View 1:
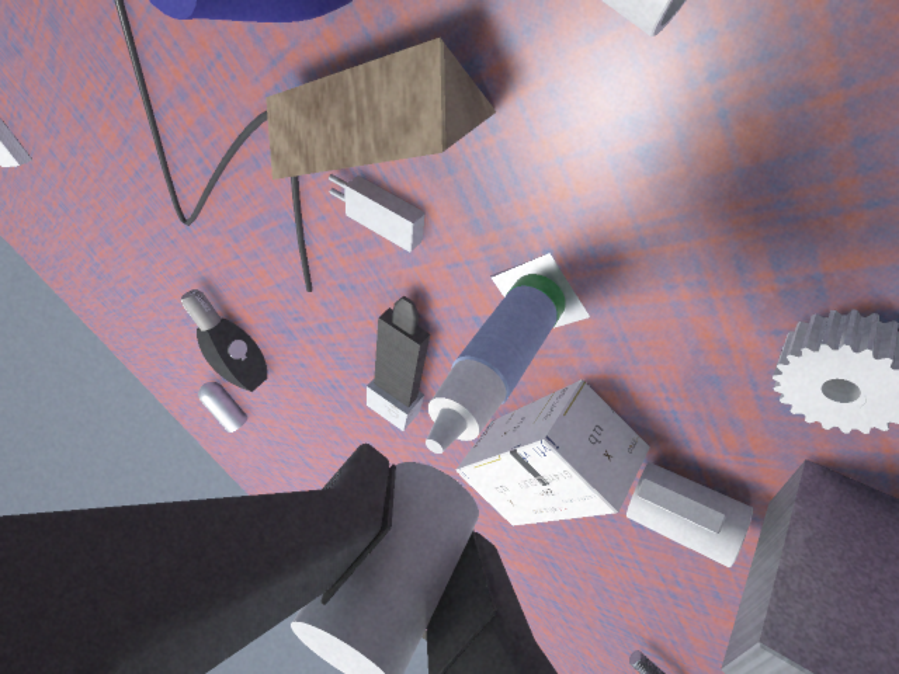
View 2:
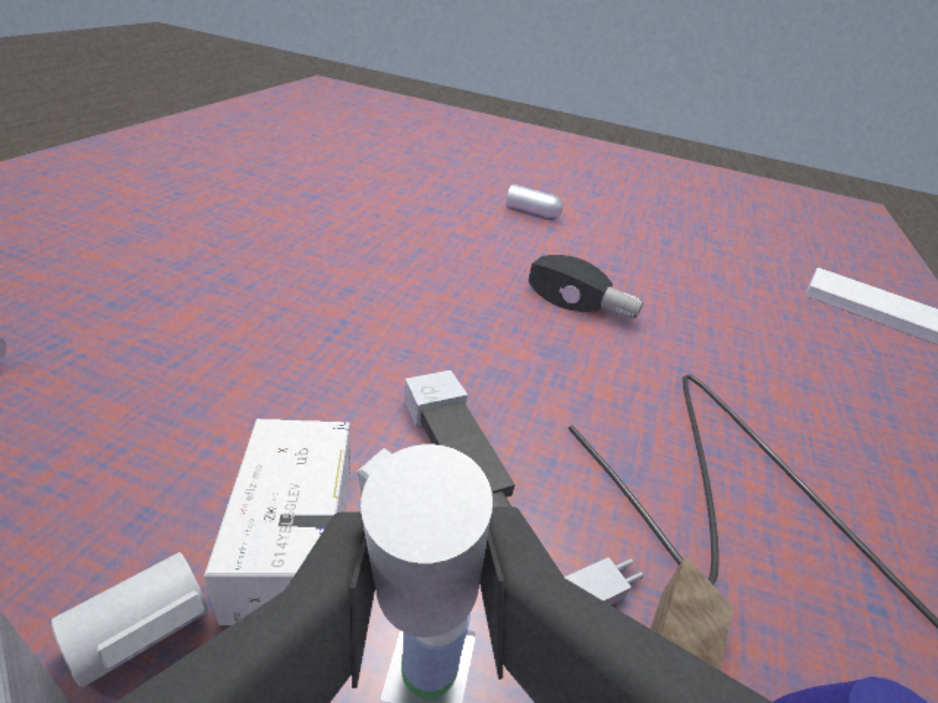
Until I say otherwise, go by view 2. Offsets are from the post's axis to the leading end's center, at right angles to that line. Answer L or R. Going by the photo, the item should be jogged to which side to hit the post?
R

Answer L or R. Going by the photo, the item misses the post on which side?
L

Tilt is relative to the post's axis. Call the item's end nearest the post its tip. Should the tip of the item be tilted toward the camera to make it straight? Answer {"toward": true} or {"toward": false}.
{"toward": true}

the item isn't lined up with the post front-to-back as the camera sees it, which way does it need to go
back, away from the camera

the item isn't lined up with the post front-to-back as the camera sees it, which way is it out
forward, toward the camera

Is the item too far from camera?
No

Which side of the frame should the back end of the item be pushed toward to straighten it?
Right
